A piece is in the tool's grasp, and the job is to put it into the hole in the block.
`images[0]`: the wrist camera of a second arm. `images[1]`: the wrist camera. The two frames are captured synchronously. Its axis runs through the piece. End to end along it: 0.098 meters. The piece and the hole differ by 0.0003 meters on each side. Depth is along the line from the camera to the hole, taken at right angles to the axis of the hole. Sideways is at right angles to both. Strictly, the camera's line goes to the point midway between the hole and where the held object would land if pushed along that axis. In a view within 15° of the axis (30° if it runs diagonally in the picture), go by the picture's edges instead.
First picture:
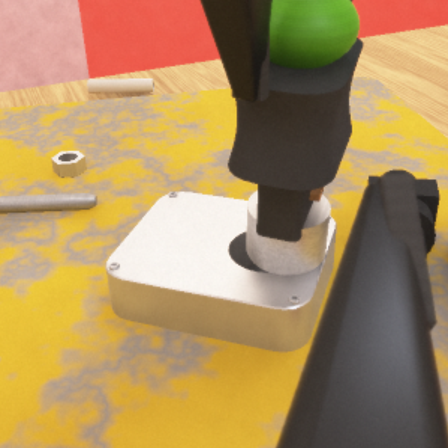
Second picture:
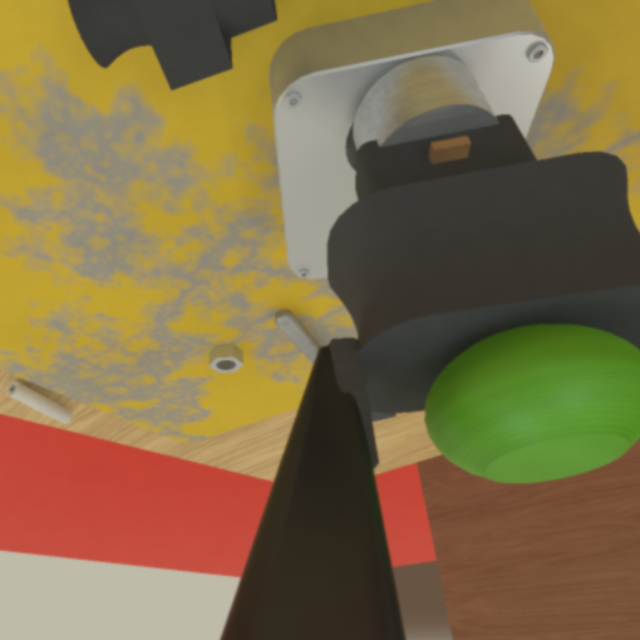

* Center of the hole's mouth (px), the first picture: (267, 249)
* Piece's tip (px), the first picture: (285, 251)
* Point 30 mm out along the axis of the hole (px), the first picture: (268, 181)
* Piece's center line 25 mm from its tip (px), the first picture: (289, 196)
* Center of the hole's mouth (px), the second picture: (403, 136)
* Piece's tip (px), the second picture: (411, 113)
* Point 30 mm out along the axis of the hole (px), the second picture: (425, 215)
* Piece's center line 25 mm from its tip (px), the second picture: (437, 175)
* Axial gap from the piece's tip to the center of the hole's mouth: 1 mm
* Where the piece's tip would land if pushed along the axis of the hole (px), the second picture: (411, 111)
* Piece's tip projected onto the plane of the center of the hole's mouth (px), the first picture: (285, 253)

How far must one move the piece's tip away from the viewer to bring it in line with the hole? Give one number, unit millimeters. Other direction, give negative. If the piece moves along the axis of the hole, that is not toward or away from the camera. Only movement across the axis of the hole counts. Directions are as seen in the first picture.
3

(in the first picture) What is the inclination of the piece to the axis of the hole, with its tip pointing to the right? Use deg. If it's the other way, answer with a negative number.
-2

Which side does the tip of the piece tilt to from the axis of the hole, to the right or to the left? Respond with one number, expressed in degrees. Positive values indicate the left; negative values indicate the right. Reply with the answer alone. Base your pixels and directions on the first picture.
2

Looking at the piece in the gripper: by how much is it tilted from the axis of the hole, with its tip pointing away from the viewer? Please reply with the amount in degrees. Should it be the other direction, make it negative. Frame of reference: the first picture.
3

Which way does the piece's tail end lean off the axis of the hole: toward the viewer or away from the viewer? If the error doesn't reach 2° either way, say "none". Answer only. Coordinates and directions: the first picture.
Toward

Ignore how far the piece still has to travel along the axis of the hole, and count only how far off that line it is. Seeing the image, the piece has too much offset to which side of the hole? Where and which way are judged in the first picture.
The right

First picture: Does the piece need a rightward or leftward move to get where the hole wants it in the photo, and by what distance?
Leftward, 7 mm
